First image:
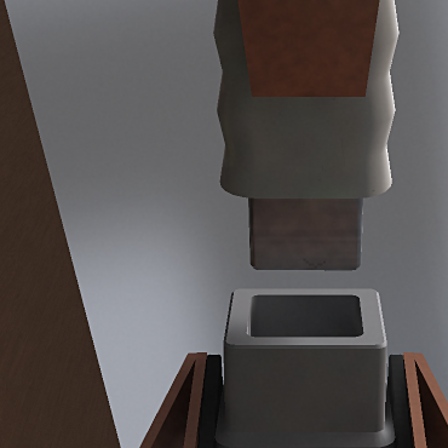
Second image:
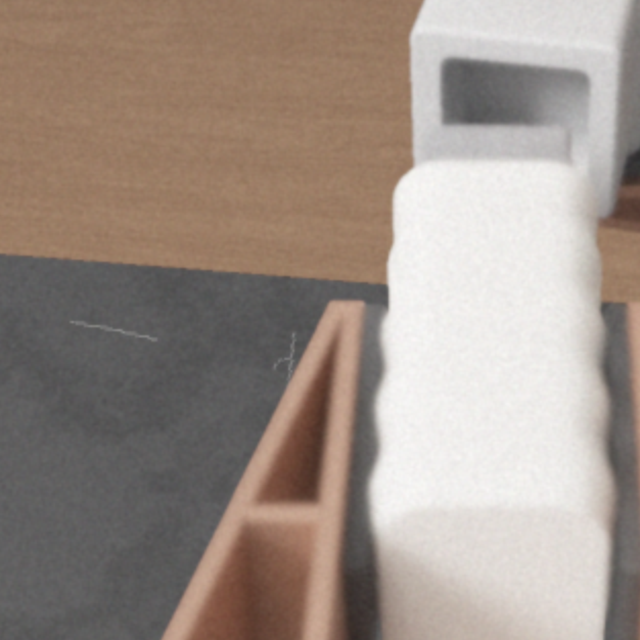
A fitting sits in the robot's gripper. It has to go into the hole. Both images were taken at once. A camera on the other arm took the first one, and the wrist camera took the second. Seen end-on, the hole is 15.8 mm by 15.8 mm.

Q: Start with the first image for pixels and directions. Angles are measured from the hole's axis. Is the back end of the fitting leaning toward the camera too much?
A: Yes
